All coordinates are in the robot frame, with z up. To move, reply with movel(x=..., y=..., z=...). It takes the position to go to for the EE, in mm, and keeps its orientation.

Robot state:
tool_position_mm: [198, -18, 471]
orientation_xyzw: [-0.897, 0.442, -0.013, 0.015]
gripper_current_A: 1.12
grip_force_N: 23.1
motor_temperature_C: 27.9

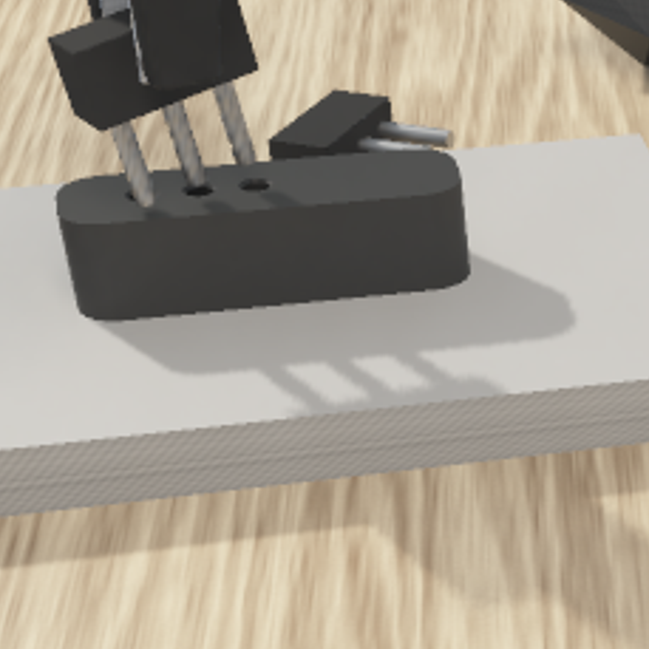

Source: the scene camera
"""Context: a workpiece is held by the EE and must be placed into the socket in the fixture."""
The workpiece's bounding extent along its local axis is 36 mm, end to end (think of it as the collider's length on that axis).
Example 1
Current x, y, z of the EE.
[198, -18, 471]
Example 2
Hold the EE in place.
movel(x=198, y=-18, z=471)
